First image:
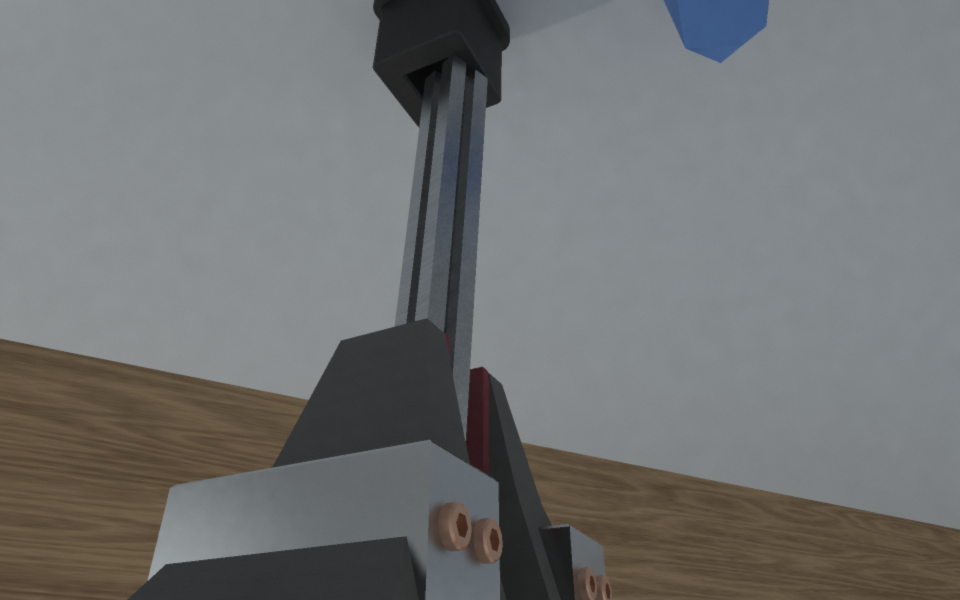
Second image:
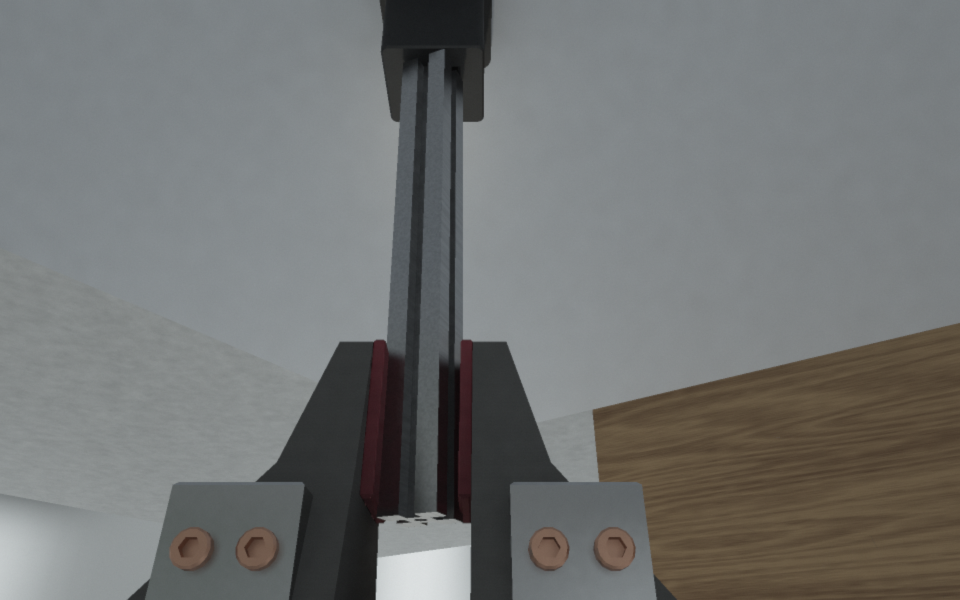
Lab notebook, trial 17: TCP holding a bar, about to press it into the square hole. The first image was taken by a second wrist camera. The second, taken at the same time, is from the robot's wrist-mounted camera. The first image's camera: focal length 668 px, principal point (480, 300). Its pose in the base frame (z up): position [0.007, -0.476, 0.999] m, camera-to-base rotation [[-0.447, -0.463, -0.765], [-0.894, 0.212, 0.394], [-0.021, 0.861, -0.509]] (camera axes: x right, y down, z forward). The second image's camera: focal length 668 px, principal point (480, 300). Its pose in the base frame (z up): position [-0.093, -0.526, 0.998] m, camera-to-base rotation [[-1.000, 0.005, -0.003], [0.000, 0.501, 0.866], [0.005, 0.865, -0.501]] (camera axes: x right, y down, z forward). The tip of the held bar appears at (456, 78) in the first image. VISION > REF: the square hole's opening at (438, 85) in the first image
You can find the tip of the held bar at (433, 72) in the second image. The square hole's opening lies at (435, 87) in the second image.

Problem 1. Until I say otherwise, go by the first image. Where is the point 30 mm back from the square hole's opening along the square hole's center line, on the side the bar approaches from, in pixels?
(430, 186)
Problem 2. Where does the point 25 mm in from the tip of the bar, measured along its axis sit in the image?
(448, 164)
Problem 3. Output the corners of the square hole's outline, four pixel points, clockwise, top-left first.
(405, 76), (447, 59), (470, 93), (429, 109)
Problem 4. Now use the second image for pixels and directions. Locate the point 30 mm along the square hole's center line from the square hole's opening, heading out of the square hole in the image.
(430, 189)
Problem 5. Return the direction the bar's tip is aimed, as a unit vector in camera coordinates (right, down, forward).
[-0.01, -0.88, 0.47]
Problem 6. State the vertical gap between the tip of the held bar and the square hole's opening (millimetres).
0.4
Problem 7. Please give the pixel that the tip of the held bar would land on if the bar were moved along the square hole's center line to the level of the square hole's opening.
(433, 71)
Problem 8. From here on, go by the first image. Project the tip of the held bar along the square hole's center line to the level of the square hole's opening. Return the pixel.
(456, 77)
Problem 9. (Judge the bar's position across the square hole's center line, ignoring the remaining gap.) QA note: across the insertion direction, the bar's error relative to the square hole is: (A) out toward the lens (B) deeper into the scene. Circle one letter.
A
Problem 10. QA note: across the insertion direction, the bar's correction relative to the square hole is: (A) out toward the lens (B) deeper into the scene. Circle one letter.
B
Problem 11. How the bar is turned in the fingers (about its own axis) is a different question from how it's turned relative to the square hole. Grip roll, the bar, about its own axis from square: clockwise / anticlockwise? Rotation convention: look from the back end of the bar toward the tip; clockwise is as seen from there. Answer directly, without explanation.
anticlockwise
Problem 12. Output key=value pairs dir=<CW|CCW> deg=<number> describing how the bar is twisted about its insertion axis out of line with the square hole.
dir=CCW deg=21.8
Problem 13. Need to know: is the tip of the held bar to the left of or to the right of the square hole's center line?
right
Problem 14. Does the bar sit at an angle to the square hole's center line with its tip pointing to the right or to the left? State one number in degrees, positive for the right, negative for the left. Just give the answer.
1.5
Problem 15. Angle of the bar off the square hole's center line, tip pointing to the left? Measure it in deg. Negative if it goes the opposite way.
-1.5
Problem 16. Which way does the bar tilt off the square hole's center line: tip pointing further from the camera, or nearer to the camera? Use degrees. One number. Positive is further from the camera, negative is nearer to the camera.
-1.4
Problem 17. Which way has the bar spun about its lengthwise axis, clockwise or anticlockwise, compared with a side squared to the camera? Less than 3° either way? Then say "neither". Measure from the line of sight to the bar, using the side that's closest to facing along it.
clockwise
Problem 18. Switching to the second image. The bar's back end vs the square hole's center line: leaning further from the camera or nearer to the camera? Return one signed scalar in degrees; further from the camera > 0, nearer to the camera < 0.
1.9
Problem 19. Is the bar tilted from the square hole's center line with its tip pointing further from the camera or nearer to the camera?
nearer
